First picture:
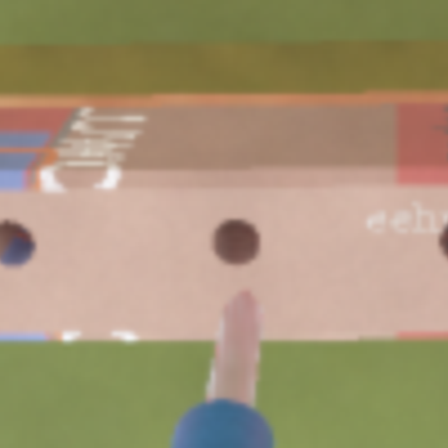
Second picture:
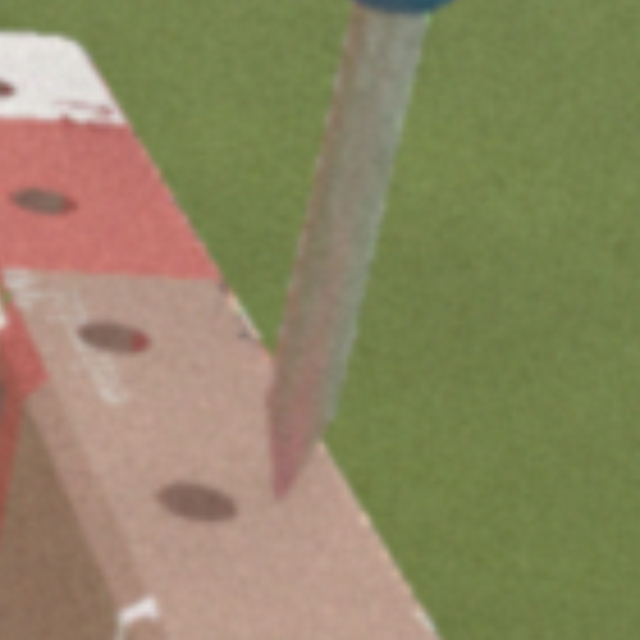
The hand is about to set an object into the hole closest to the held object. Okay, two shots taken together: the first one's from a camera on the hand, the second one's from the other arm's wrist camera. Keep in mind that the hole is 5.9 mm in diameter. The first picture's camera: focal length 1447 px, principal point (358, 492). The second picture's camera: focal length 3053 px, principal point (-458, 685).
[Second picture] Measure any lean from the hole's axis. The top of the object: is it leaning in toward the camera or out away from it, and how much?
Out away from the camera, 2.1 degrees

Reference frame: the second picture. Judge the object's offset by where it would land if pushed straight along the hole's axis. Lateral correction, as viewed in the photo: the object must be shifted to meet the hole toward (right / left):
Left

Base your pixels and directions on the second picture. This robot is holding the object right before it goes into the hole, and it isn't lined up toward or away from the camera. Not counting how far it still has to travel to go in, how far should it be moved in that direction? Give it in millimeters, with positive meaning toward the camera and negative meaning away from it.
+3 mm
